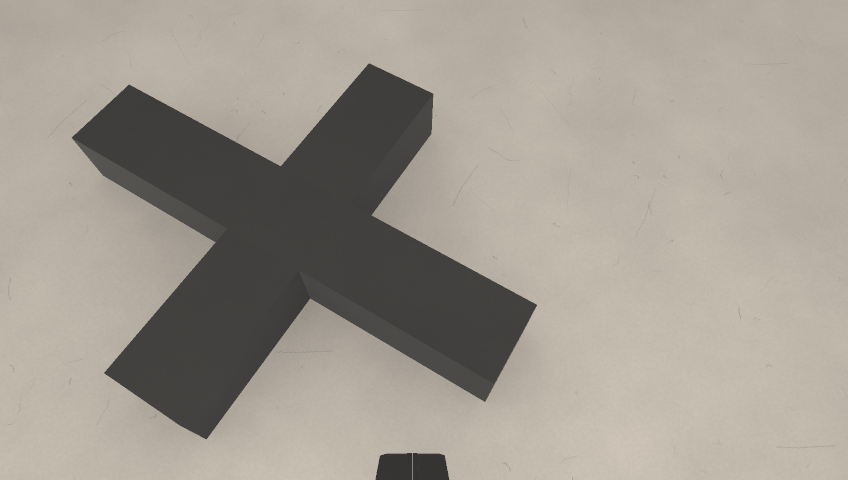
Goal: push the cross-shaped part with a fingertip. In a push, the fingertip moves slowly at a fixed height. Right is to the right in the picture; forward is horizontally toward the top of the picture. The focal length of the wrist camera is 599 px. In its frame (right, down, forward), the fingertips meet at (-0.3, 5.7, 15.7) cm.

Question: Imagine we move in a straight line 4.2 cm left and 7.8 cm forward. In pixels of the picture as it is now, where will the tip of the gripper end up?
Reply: (282, 201)

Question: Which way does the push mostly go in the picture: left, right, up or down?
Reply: up

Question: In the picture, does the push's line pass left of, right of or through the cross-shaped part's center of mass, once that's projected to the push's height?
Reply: Through it

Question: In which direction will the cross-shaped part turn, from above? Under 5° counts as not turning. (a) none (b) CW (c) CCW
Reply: a

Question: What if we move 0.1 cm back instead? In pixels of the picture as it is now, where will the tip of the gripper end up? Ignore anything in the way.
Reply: (412, 464)
